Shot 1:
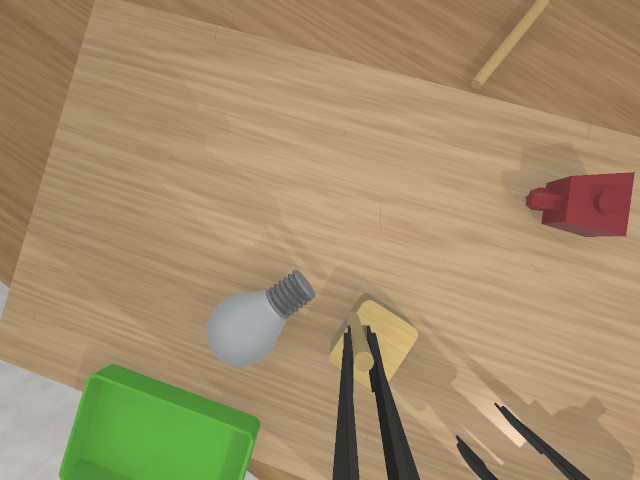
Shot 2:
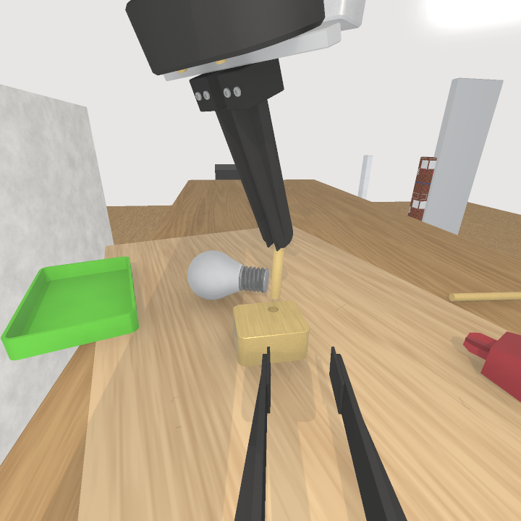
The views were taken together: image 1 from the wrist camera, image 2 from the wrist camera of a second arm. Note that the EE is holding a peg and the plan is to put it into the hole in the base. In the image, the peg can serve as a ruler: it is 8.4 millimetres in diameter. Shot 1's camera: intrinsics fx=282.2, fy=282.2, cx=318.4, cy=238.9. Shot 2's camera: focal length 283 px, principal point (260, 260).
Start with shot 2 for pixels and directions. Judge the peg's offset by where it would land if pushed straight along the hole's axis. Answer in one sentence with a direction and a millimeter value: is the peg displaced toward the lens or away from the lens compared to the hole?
It is displaced 13.3 mm away from the lens.
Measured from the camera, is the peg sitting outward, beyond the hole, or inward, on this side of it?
Outward
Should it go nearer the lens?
Yes
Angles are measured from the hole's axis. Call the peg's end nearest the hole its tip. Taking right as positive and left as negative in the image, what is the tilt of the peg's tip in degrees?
-2.1°
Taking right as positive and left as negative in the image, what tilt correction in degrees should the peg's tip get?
2.1°
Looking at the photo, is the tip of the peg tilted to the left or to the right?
To the left.
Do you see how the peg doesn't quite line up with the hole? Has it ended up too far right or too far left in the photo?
It's ended up too far right.
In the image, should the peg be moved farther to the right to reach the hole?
No
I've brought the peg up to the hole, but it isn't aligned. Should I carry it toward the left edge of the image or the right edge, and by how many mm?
The left edge, 1.2 mm
